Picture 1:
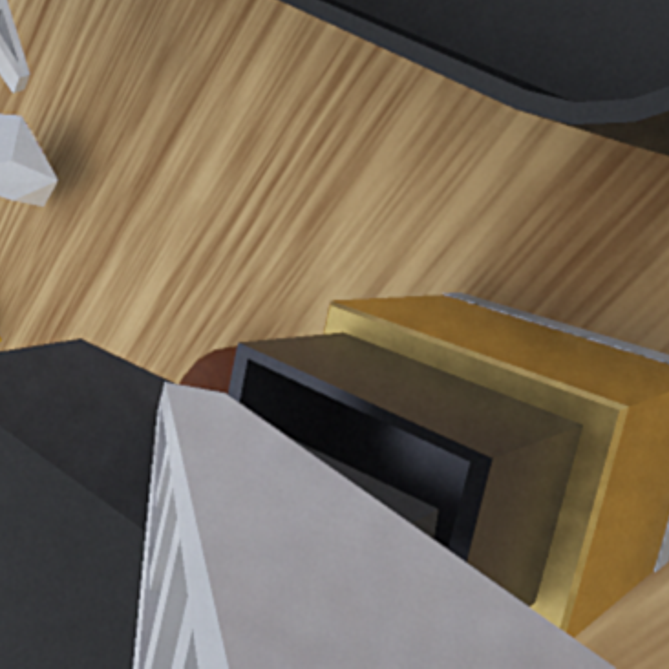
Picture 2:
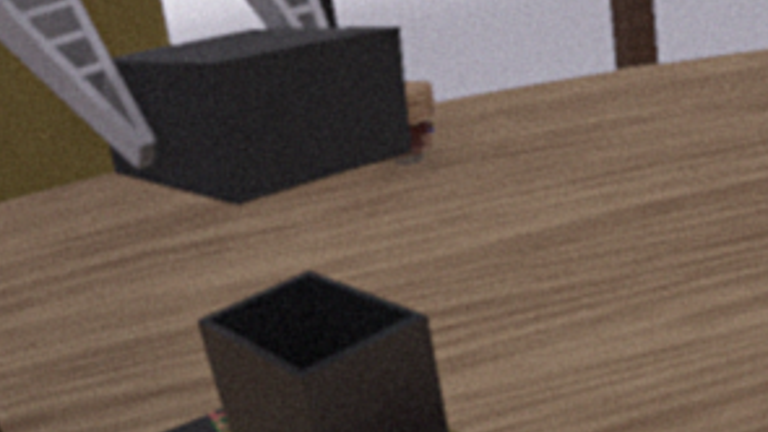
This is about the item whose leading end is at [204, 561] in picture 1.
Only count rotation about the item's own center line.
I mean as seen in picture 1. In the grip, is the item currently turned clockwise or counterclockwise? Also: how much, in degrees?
Counterclockwise, 5°
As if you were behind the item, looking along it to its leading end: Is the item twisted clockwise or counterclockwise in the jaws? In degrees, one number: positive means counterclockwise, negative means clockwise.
5
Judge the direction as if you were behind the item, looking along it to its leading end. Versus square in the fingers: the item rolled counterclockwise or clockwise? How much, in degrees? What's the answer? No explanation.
Counterclockwise, 5°
